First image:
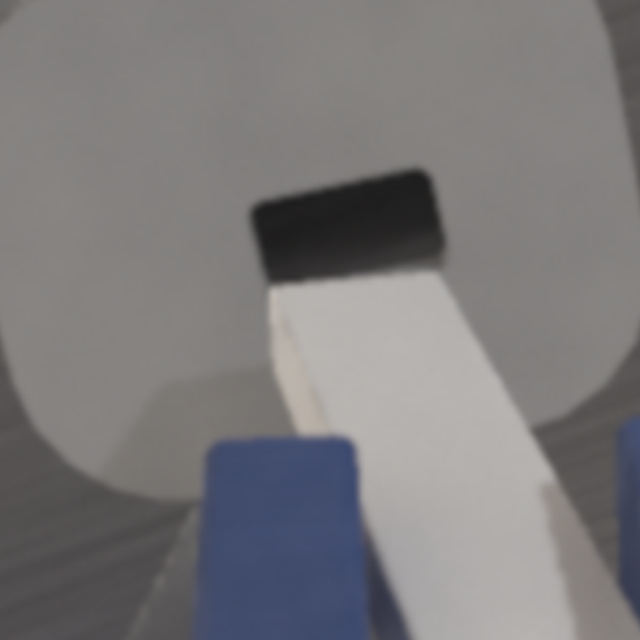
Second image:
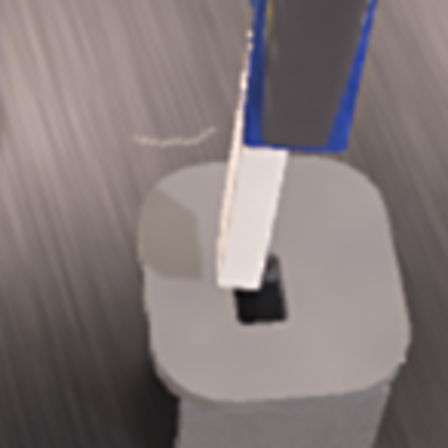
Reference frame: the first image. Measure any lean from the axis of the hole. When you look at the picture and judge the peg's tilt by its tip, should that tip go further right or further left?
The tip should go further right.
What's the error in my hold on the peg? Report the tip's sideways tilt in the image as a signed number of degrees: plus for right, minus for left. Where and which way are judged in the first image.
-8°
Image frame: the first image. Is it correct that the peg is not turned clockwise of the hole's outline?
No
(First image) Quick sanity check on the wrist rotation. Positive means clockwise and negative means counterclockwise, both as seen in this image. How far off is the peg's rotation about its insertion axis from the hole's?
10°
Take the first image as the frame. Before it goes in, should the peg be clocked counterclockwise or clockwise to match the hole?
counterclockwise
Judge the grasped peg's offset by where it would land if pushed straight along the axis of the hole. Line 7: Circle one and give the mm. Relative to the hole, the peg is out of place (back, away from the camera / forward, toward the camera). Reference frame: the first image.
Back, away from the camera, 3.1 mm
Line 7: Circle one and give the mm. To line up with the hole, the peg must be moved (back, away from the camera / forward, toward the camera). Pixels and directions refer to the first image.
Forward, toward the camera, 3.1 mm
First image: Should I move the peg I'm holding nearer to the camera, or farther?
I should move it nearer.
